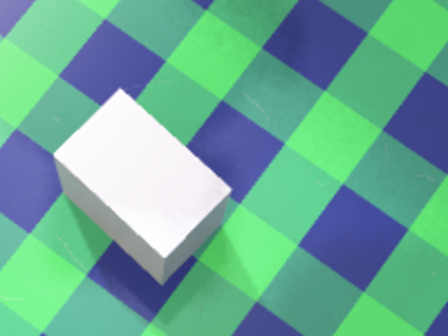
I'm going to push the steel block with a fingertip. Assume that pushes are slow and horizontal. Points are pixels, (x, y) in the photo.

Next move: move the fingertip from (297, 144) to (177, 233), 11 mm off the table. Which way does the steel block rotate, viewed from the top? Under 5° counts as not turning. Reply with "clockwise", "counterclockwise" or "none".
clockwise
